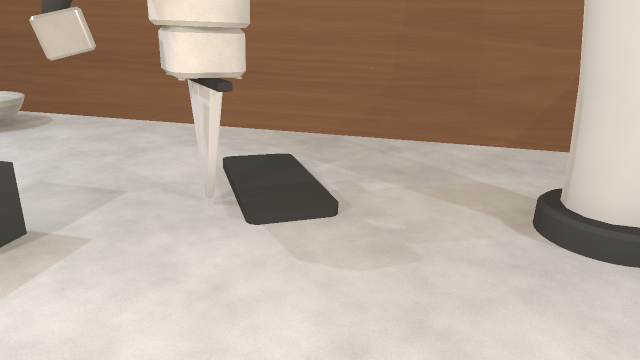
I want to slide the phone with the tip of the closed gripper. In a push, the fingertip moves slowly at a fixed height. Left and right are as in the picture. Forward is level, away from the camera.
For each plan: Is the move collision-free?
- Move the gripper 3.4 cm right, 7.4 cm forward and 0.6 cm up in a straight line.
No
